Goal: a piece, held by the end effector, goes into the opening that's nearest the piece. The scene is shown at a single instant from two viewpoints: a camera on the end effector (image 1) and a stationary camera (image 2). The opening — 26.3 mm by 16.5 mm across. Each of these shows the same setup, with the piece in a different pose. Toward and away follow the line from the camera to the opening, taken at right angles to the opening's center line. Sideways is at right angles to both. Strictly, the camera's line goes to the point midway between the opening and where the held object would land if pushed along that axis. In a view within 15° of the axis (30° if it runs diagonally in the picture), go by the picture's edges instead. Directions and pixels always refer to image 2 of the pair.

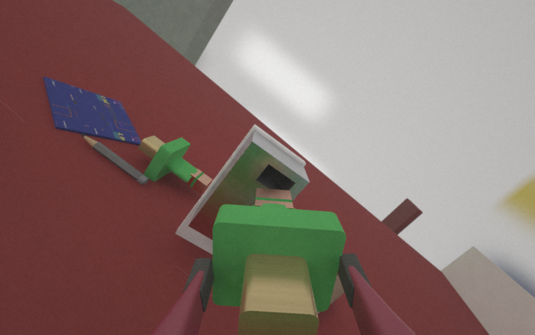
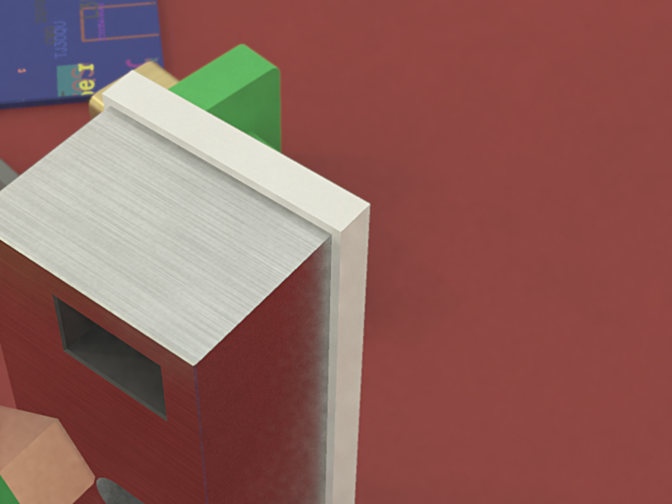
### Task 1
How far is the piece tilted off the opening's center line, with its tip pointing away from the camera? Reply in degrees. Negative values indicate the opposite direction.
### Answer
0
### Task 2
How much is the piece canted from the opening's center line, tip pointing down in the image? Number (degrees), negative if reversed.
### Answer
0
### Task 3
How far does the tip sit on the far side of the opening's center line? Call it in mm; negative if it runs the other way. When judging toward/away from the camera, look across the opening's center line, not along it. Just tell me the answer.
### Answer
4
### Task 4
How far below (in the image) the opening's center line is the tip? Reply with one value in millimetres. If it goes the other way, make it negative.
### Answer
3
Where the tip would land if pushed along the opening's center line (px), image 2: [112, 374]

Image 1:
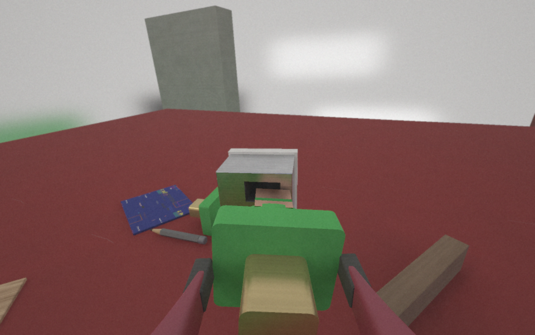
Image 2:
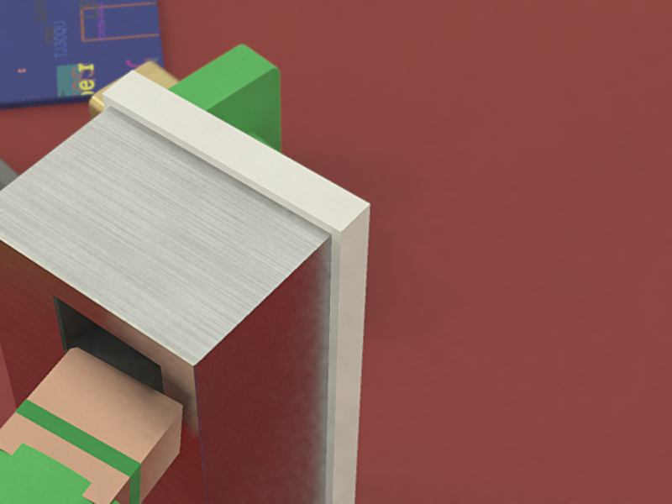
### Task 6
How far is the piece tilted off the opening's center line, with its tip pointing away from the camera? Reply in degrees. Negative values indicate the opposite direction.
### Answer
5
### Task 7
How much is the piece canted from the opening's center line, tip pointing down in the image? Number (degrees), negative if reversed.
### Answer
-7
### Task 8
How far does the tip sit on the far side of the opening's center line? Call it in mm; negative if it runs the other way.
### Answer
-2
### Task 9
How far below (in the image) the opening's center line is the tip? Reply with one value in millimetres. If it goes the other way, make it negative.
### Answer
8
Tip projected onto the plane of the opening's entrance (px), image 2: [141, 385]
